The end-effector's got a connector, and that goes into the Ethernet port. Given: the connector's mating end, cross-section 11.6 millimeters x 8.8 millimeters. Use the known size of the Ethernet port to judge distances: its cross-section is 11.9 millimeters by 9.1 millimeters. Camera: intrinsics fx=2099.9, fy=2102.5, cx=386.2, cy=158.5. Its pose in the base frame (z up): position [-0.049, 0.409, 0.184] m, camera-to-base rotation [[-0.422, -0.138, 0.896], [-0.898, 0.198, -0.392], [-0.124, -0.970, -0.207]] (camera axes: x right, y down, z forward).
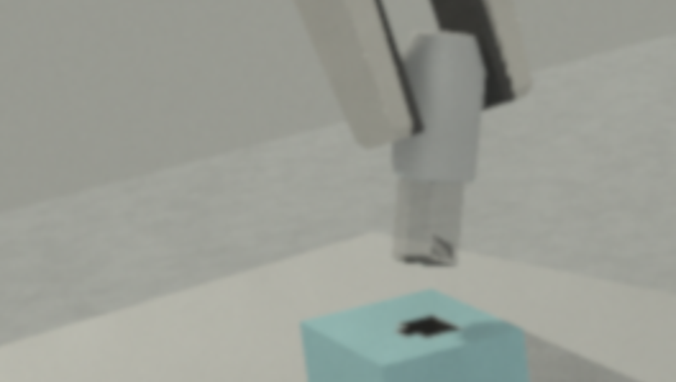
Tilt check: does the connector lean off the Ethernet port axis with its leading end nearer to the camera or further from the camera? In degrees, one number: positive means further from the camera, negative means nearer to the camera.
-5
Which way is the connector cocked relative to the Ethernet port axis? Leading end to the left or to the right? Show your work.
Leading end at (425, 260)
30 mm back along its center line: (439, 93)
If it were straight, that would be at (404, 95)
The difference has a component of 34.8 px to the right
At about 5.7 px/mm, that's 34.8 / 5.7 = 6.1 mm
Its top leans asin(6.1 / 30) = 12° that way, so its leading end points to the left
Final answer: Left
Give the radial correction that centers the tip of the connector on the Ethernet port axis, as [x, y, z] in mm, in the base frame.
[2.0, -0.1, 0.0]
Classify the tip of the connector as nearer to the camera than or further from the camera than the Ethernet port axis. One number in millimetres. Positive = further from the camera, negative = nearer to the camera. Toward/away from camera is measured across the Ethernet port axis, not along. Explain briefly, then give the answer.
Leading end at (425, 260), Ethernet port at (429, 326)
Gap along the axis ≈ 12.7 mm
Pushed straight in, it lands at (433, 329)
Its miss has a component of 3.0 px nearer to the camera
Scale that way ≈ 1.61 px/mm
Offset = 3.0 / 1.61 = 1.9 mm
Final answer: -1.9
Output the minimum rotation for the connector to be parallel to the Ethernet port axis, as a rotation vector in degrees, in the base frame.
[-13, 0, 0]
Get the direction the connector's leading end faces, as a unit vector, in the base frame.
[0.00, 0.22, -0.97]
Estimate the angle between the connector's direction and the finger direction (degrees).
24 deg
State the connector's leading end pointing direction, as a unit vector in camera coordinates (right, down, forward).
[-0.08, 0.99, 0.12]
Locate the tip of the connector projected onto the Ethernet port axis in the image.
(421, 258)
